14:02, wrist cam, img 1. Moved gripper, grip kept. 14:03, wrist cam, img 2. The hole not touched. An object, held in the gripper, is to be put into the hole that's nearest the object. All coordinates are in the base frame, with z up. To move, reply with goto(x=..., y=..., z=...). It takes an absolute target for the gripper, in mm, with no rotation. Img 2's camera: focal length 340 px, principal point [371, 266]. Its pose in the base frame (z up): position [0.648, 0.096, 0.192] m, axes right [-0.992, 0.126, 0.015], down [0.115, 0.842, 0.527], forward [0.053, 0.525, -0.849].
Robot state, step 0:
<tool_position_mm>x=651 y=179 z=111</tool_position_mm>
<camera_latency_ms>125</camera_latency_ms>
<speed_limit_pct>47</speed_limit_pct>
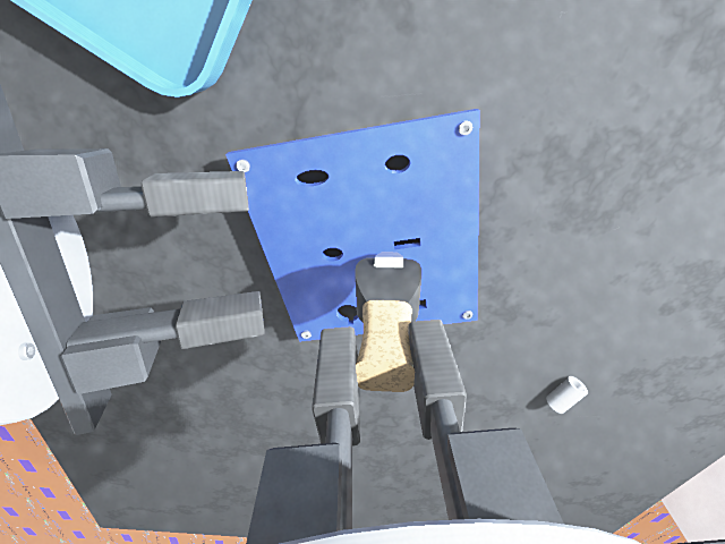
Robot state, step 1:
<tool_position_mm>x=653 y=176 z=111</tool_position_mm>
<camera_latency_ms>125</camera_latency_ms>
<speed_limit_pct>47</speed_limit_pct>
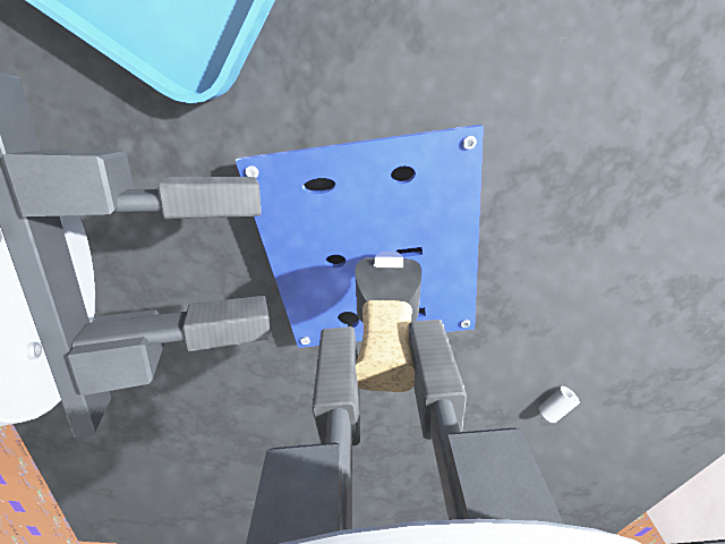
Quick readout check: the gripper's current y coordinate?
176 mm
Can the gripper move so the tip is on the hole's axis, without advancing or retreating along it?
goto(x=643, y=180, z=111)
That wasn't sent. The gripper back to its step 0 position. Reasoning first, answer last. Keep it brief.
Now at x=653 y=176 z=111
Move by x=-2 y=3 z=0
x: 653 - 2 = 651
y: 176 + 3 = 179
z: 111 + 0 = 111
Answer: goto(x=651, y=179, z=111)
